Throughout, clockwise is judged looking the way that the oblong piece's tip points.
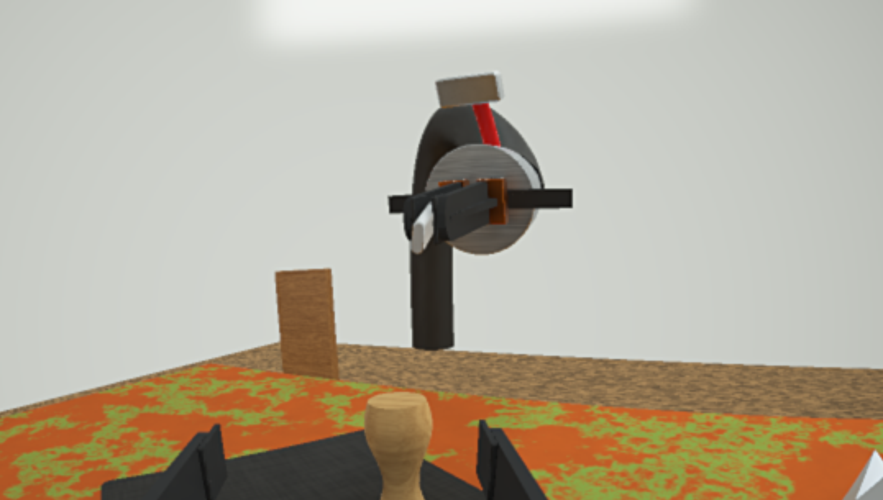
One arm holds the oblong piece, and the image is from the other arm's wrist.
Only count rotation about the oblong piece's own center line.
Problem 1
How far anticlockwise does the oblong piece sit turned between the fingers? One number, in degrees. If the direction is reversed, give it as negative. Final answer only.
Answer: +13
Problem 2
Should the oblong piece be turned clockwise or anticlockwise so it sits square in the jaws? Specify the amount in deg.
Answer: Clockwise, 13°
